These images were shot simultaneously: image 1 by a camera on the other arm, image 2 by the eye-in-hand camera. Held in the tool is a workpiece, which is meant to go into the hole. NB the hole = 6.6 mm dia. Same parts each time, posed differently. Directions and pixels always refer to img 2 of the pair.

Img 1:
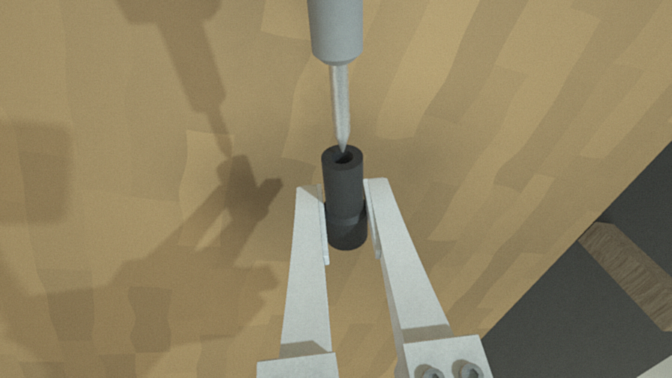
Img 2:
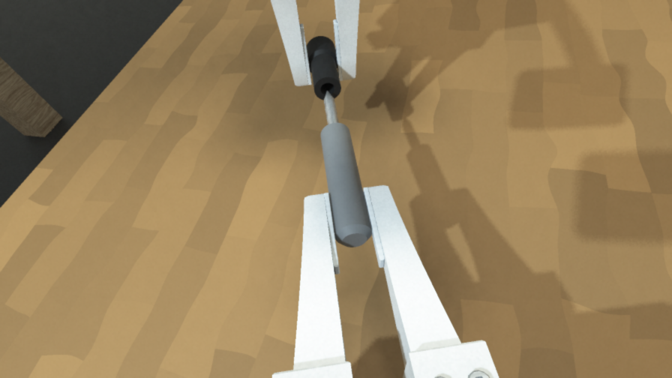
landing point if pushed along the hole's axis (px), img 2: [327, 89]
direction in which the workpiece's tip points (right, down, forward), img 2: [-0.13, -0.75, 0.65]
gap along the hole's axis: 1.9 mm

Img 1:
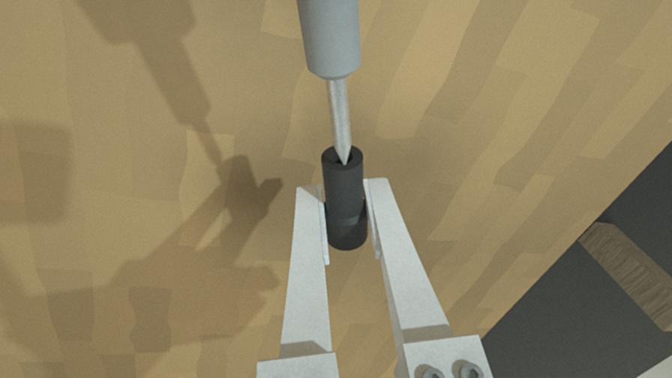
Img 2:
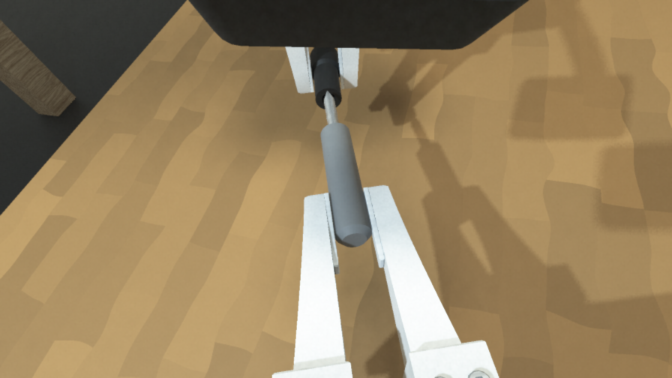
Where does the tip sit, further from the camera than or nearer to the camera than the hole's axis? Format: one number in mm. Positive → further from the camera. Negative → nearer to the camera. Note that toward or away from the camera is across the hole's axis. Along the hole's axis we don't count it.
-6.0
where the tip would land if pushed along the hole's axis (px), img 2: [327, 88]
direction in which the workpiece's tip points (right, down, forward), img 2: [-0.13, -0.75, 0.65]
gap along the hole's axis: 2.1 mm

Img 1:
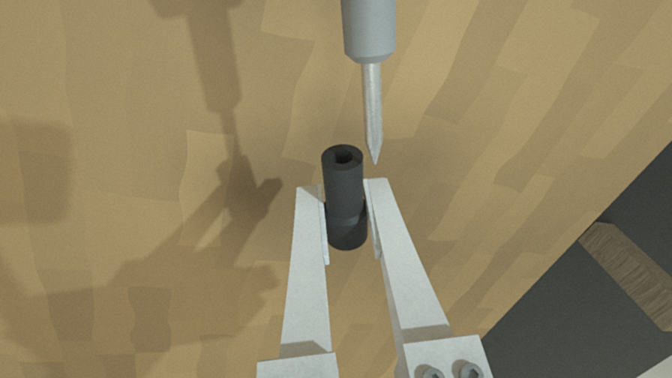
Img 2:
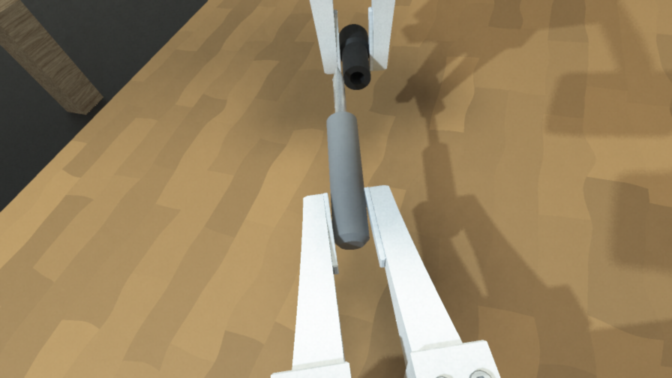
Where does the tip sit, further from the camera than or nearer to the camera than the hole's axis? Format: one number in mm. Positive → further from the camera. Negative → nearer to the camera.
-7.7
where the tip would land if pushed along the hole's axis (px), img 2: [337, 64]
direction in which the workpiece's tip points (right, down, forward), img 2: [-0.06, -0.87, 0.49]
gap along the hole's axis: 2.4 mm
